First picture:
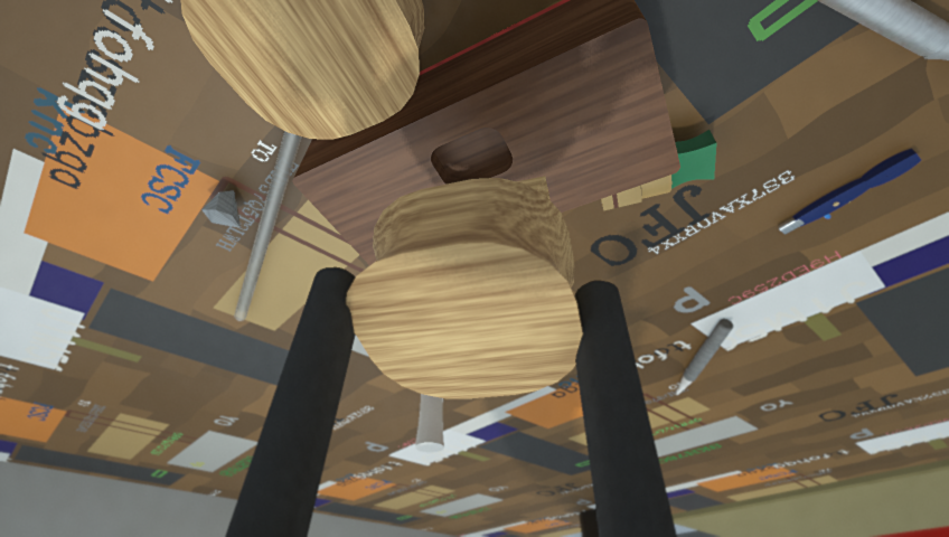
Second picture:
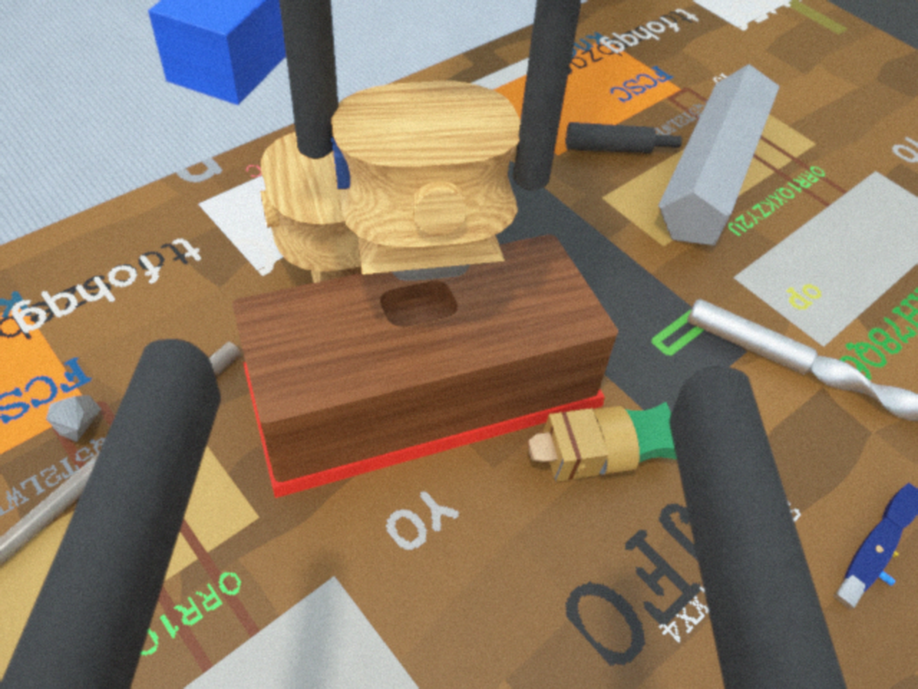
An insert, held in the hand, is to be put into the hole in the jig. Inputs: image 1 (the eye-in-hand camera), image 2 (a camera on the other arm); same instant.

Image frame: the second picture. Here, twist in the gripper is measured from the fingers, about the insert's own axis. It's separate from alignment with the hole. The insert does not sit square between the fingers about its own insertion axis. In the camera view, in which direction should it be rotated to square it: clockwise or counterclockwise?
Clockwise

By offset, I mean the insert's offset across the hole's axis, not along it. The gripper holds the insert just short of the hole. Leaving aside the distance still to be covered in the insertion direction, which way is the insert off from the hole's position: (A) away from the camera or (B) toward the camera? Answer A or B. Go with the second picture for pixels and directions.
B

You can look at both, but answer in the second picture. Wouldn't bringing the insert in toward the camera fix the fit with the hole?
No

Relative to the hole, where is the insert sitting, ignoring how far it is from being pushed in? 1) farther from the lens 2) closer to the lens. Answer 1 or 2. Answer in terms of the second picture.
2

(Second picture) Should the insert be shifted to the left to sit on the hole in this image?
Yes

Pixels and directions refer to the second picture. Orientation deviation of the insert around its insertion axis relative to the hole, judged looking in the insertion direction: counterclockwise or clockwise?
clockwise

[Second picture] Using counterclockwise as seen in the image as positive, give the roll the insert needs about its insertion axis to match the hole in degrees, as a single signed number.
11

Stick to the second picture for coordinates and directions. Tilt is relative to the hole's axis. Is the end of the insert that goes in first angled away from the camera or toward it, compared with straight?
toward

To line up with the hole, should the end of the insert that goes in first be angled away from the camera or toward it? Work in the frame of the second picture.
away

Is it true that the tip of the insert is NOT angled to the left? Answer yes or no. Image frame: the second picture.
yes
